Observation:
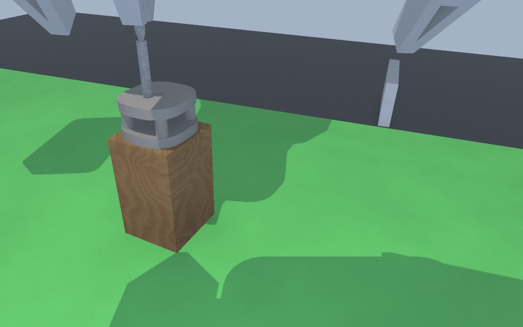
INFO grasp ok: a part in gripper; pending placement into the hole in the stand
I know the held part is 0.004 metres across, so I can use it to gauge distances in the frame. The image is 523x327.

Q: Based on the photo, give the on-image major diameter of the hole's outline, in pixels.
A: 10 px
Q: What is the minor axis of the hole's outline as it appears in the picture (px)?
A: 4 px
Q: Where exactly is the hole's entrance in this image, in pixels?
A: (157, 92)
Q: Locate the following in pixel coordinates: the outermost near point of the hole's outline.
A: (157, 94)
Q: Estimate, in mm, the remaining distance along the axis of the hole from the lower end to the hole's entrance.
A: 0.2 mm
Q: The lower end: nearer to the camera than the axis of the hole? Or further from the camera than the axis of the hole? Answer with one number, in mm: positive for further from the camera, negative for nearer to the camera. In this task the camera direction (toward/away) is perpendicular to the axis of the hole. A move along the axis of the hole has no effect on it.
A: -3.7
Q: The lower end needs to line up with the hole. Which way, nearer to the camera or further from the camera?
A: Further
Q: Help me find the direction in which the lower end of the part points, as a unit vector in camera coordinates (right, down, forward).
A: [-0.03, 0.86, 0.51]
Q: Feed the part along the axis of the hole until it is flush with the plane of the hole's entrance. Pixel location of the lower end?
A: (148, 96)
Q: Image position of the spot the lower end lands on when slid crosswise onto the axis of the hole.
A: (157, 92)
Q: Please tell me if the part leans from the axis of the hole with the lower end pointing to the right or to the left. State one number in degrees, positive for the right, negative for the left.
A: -0.1
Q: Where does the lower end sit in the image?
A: (148, 96)
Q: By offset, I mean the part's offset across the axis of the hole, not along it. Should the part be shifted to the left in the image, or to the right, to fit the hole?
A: It should be shifted to the right.
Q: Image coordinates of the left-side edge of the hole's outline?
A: (152, 93)
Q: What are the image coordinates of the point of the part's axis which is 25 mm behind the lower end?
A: (140, 35)
